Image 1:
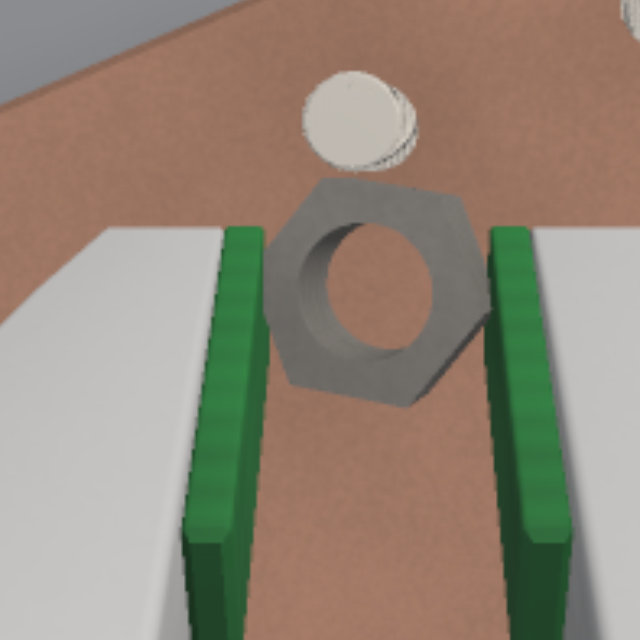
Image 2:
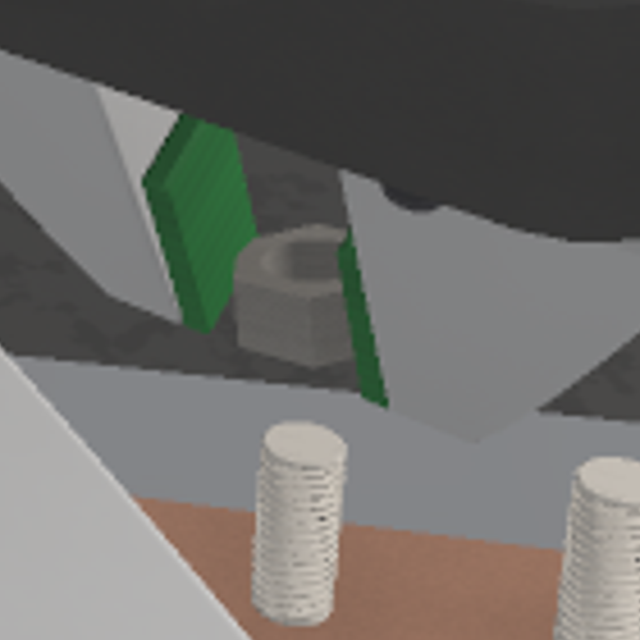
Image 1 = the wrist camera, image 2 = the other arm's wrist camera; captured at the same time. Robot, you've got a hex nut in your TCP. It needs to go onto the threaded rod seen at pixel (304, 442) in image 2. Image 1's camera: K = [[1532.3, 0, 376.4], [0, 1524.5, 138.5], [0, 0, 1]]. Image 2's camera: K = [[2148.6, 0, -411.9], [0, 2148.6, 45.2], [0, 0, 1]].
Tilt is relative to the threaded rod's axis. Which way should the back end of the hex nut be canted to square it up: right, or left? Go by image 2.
It should be canted right.
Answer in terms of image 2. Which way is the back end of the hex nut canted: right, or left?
It's canted left.
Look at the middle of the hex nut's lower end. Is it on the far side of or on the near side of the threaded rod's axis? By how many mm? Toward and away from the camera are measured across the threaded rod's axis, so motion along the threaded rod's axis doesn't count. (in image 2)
12.2 mm to the near side
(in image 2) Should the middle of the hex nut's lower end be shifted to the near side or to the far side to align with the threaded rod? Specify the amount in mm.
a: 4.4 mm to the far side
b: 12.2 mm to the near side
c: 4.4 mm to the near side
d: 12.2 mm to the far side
d
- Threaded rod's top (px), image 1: [351, 121]
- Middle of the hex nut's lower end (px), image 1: [389, 284]
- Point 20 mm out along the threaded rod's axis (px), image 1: [316, 110]
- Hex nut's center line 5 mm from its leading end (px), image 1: [371, 289]
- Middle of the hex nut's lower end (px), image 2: [317, 330]
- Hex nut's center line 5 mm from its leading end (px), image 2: [314, 278]
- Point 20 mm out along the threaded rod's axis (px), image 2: [318, 261]
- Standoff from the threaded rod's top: 19.9 mm
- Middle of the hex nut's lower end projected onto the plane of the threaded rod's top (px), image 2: [302, 517]
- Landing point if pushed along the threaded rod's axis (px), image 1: [412, 265]
